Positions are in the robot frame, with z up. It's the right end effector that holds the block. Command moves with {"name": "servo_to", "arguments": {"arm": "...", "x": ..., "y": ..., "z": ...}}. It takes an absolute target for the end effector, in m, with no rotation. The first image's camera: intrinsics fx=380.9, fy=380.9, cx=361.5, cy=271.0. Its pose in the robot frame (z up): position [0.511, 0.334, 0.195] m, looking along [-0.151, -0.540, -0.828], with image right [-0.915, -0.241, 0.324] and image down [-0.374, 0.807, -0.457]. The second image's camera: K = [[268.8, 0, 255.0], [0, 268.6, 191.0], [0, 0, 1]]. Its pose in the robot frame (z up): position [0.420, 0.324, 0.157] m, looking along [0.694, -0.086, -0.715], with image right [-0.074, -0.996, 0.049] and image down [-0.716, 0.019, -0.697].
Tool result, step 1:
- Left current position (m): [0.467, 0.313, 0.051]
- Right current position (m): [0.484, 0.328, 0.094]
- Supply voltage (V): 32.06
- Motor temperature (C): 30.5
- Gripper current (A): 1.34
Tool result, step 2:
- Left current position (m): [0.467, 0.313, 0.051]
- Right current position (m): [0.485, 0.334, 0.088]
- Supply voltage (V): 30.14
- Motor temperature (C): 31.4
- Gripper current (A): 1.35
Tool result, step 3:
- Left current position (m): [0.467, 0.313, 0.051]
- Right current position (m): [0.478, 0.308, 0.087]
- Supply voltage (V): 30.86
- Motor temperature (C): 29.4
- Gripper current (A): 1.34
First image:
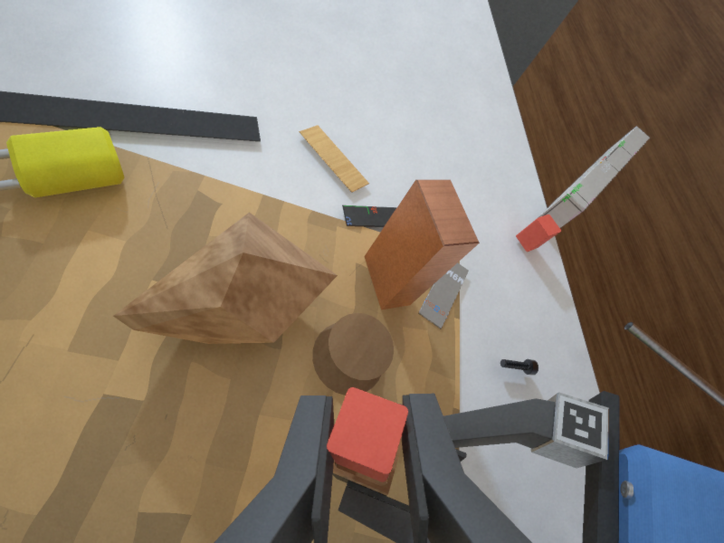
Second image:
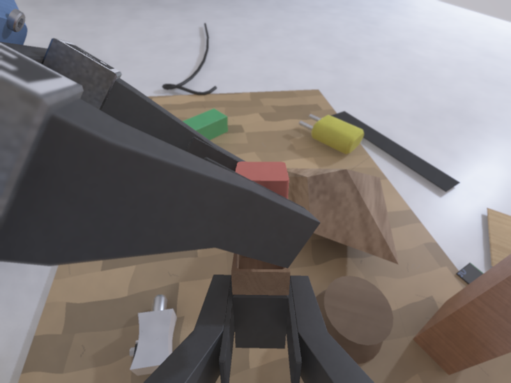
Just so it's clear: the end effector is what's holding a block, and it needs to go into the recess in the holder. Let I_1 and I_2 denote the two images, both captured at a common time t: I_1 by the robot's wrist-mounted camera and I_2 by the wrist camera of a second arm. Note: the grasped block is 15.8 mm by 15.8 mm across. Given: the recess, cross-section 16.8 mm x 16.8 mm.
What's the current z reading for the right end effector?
0.087
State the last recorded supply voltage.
30.86 V
